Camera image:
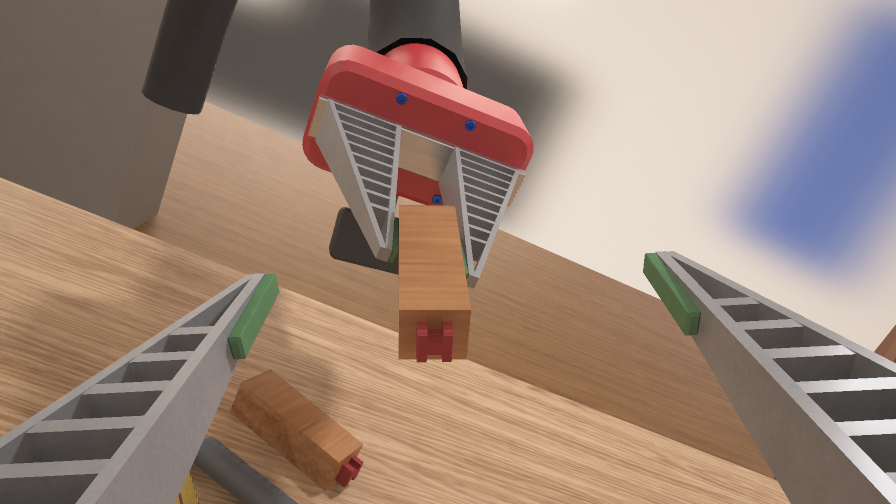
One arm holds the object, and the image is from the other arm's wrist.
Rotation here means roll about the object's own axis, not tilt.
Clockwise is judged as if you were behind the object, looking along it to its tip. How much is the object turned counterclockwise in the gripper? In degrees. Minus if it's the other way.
-20
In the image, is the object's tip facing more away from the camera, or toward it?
toward
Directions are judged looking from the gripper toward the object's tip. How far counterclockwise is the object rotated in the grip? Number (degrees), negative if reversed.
-20
